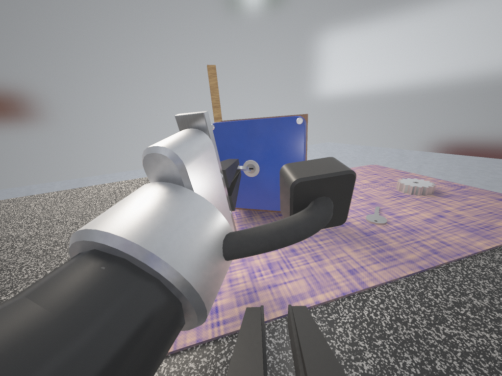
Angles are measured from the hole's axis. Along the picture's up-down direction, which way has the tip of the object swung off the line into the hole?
Downward
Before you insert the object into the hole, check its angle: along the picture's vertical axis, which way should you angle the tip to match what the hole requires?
Up
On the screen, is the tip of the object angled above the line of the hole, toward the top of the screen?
No
